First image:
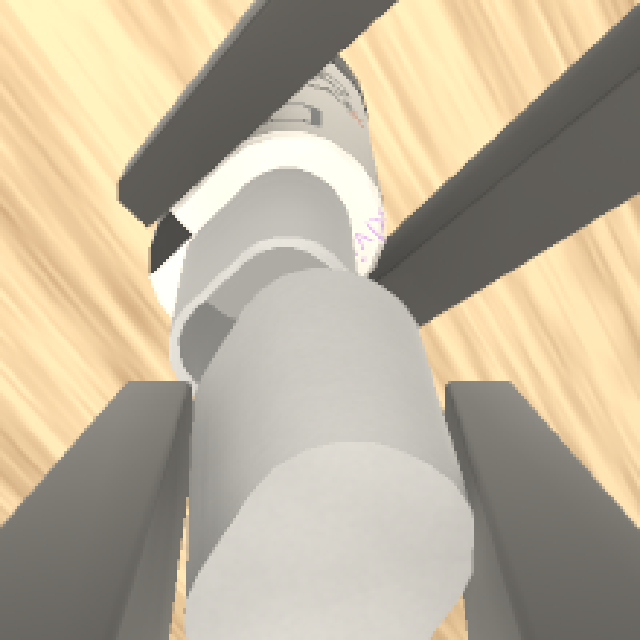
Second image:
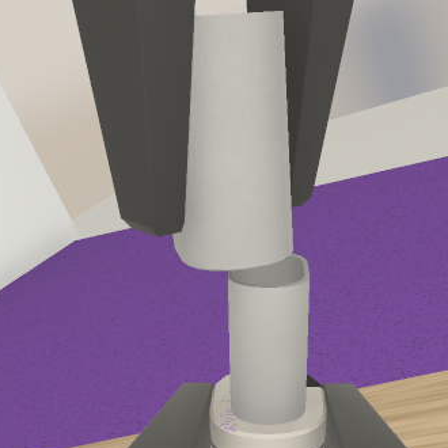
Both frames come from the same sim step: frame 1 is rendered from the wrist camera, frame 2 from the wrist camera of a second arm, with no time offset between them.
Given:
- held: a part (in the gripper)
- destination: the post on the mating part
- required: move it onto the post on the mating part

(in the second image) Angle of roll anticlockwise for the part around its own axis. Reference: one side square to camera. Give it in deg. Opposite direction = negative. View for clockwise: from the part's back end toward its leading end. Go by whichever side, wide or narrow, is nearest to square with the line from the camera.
11

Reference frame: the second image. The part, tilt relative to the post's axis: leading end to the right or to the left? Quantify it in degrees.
3 degrees right

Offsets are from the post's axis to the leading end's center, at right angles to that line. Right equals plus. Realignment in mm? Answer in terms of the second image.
6.1 mm

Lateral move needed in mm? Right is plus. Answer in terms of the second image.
6.1 mm

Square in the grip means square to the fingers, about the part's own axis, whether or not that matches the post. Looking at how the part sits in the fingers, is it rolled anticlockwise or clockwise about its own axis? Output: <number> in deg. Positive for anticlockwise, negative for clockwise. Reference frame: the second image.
-31

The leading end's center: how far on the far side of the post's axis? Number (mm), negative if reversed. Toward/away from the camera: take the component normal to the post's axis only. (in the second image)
0.5

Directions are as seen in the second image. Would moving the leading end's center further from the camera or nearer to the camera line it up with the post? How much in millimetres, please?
0.5 mm nearer

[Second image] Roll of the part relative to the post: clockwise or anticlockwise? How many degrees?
15 degrees anticlockwise

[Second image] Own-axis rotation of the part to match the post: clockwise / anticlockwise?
clockwise
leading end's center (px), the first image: (306, 385)
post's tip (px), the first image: (263, 328)
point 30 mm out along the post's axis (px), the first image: (258, 463)
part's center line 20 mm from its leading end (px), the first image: (318, 488)
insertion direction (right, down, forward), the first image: [0.00, -0.38, 0.93]
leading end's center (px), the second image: (232, 248)
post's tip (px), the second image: (268, 268)
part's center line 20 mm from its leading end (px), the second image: (222, 123)
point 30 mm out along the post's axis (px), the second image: (269, 76)
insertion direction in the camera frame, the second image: [-0.01, 0.89, 0.46]
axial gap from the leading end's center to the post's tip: 3.3 mm
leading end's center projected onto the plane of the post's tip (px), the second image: (232, 267)
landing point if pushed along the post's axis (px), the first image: (305, 372)

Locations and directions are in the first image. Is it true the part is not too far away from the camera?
No

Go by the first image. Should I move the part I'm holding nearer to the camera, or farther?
I should move it nearer.
